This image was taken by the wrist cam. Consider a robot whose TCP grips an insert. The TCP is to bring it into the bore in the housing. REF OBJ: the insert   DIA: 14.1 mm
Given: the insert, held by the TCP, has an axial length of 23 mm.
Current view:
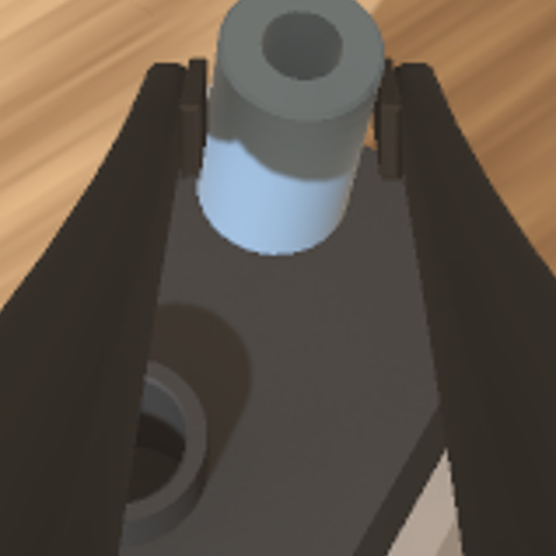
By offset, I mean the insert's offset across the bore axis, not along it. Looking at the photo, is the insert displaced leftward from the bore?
No

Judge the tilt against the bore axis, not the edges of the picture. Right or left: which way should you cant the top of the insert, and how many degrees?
Left, 7 degrees

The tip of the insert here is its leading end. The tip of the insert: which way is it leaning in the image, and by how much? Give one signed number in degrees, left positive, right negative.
7°

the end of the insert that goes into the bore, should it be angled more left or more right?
right
